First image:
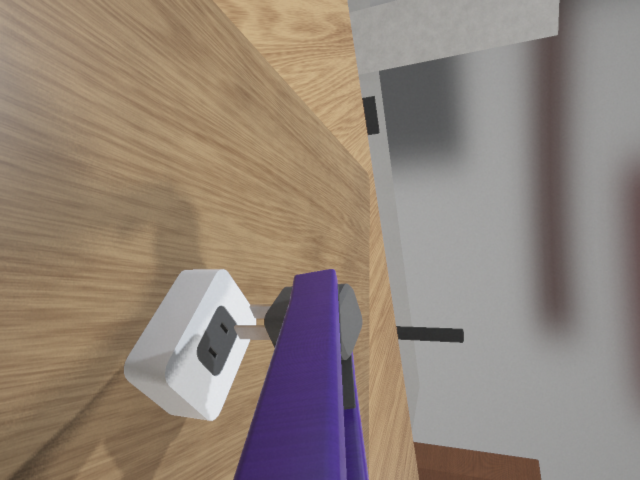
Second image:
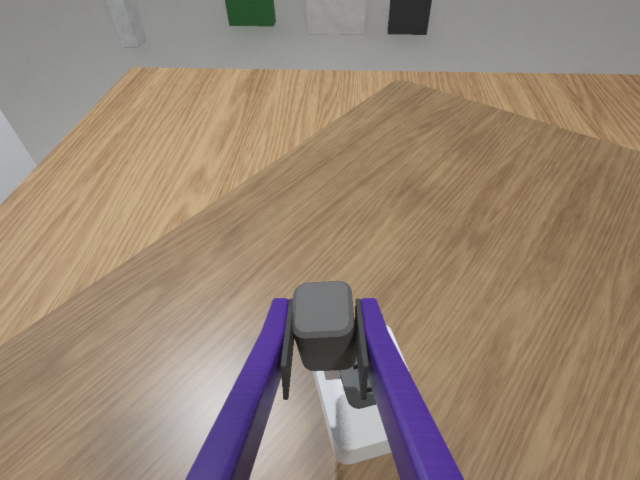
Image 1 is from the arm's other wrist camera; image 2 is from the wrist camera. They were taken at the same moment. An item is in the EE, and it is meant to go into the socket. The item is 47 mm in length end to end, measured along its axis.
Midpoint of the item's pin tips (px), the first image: (244, 321)
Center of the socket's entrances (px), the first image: (219, 340)
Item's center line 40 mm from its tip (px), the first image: (333, 320)
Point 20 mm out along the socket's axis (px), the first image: (257, 342)
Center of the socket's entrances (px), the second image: (364, 377)
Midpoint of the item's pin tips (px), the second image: (332, 364)
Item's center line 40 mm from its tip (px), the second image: (323, 315)
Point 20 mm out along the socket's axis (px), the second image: (366, 357)
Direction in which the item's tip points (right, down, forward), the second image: [0.10, 0.66, 0.75]
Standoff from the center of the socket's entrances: 21.0 mm
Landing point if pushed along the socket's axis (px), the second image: (333, 385)
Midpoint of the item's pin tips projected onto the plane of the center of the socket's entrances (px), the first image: (202, 319)

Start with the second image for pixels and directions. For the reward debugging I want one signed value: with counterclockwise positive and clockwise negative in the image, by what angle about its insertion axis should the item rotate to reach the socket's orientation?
15°

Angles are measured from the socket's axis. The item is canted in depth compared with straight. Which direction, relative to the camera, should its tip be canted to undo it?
Toward the camera

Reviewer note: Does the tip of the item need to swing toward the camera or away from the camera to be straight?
The tip needs to swing 2° toward the camera.

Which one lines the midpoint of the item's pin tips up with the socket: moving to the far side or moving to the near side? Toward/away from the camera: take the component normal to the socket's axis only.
Far side

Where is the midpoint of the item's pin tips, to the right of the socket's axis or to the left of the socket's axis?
Left

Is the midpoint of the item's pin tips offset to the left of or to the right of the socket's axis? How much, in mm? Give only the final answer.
Left, 14.7 mm

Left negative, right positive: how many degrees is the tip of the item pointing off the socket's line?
4°

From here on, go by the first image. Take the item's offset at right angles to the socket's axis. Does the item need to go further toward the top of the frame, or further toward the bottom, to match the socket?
Further toward the bottom
